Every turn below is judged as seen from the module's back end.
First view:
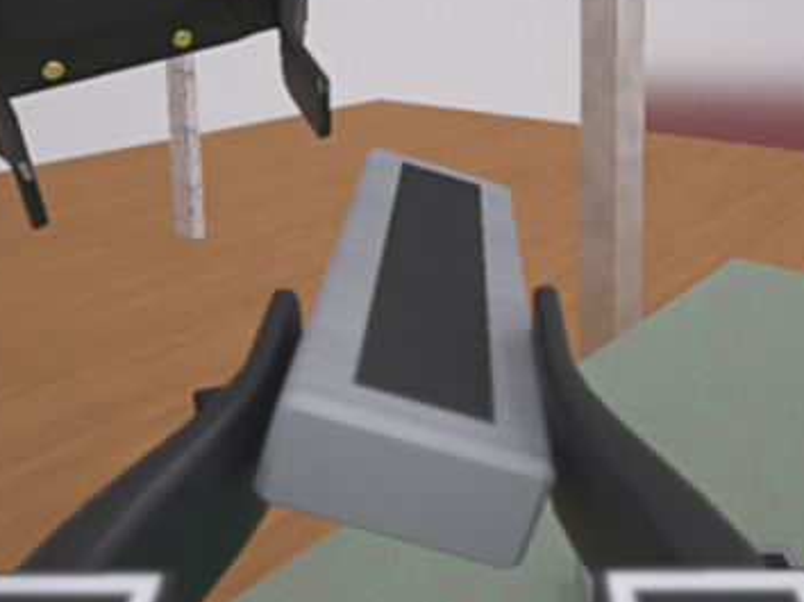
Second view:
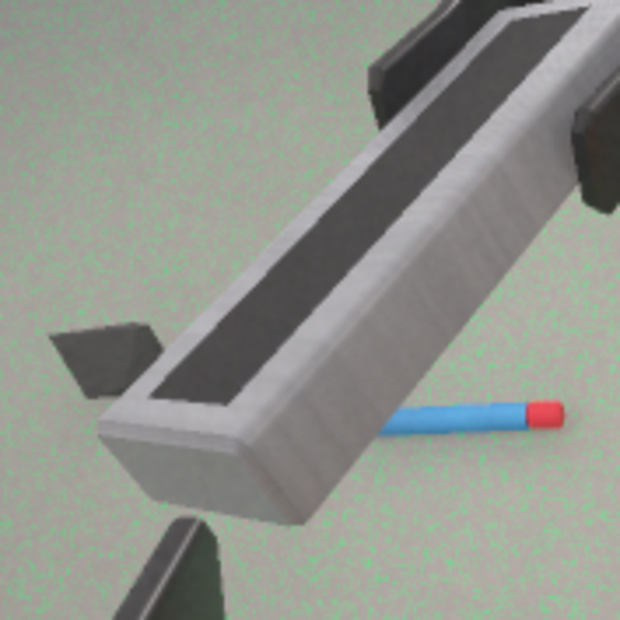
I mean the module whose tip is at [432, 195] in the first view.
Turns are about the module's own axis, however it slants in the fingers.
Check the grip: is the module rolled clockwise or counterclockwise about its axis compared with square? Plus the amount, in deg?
clockwise, 18 deg
